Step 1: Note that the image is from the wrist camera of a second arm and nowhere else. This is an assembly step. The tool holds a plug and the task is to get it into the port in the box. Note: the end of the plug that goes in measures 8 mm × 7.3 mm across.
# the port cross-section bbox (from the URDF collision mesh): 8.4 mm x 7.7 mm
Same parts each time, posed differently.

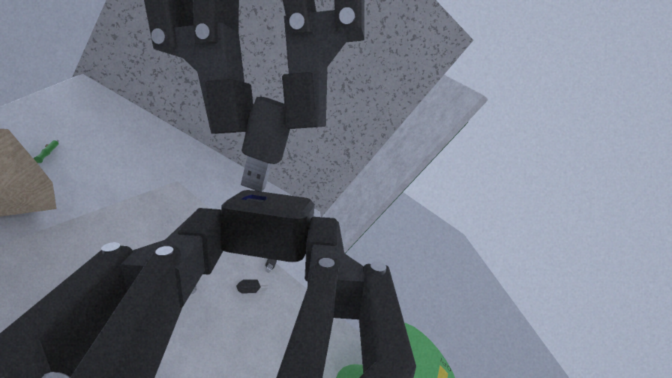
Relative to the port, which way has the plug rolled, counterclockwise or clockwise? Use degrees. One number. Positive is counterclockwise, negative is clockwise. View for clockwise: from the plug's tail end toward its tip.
0
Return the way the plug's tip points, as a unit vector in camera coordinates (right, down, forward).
[-0.31, 0.89, 0.34]

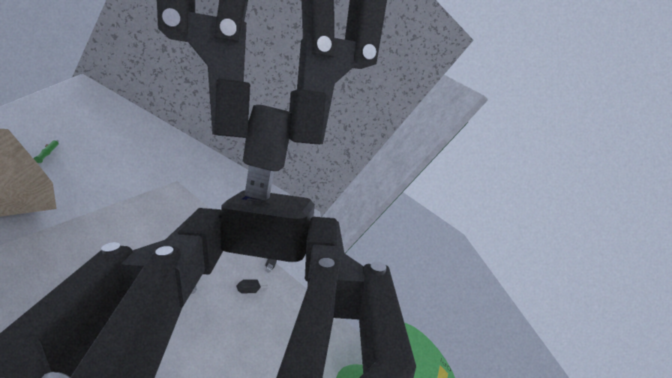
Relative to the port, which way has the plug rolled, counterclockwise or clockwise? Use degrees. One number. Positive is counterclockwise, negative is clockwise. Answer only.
0
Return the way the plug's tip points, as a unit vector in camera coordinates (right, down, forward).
[-0.22, 0.92, 0.31]

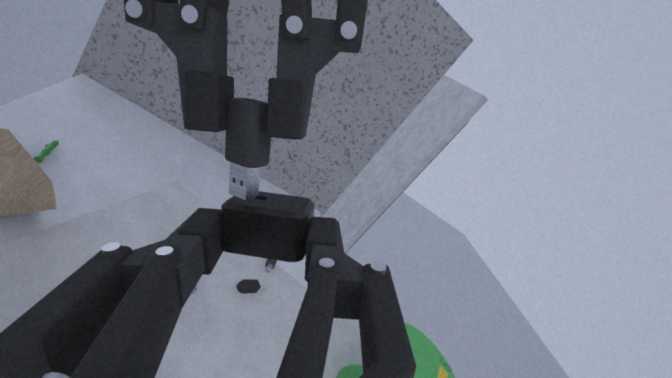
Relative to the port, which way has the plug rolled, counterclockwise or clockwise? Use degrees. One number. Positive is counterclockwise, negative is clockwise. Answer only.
-23
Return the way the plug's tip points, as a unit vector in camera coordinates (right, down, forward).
[-0.15, 0.93, 0.33]

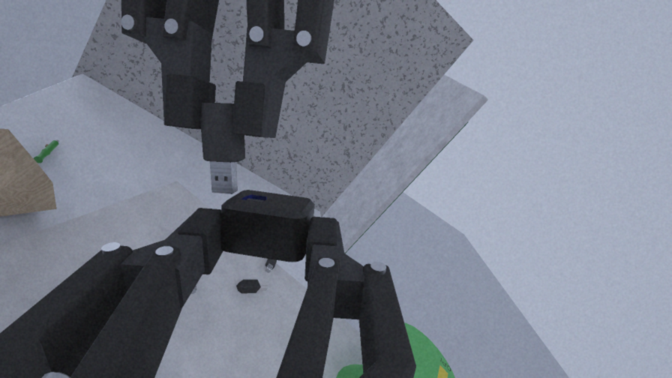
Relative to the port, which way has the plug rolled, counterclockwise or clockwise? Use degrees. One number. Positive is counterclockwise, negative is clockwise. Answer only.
0
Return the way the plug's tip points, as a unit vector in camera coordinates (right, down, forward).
[-0.03, 0.96, 0.26]

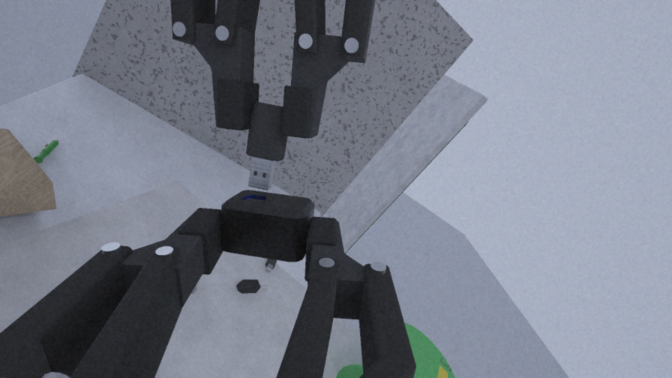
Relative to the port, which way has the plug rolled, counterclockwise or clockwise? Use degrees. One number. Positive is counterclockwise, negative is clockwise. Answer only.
1
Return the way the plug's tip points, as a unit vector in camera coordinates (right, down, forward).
[-0.19, 0.96, 0.22]
